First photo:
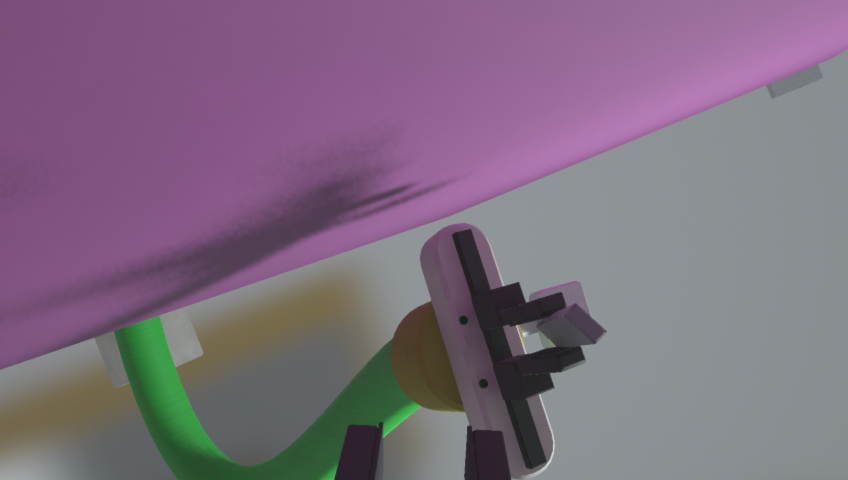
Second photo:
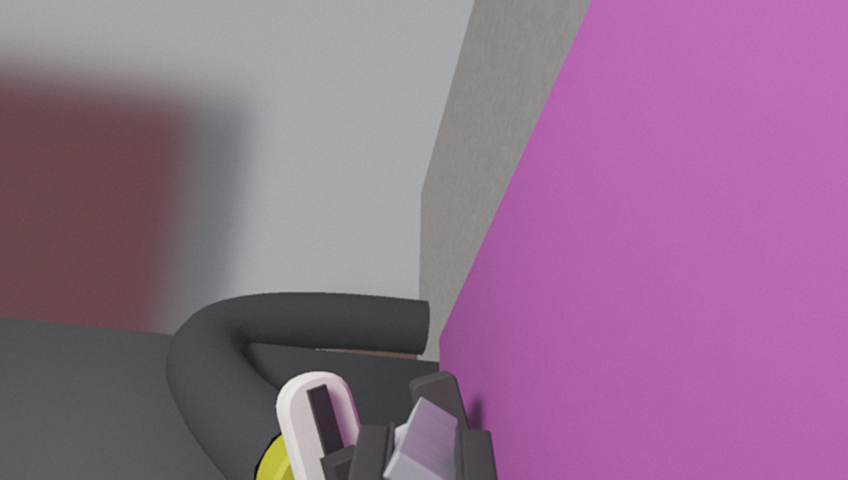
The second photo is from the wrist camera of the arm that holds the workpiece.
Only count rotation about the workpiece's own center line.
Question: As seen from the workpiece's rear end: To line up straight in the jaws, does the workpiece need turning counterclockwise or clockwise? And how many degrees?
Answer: Counterclockwise, 28.5°
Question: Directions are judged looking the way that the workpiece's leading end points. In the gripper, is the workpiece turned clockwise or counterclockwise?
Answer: Clockwise
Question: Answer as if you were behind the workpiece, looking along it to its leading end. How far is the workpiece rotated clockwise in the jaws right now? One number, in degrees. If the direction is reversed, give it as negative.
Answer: 28.5
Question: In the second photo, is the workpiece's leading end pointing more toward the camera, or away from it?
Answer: Away
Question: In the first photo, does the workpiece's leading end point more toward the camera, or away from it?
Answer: Toward
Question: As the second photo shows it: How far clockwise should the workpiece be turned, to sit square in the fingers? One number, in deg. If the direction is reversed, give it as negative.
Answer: -28.5
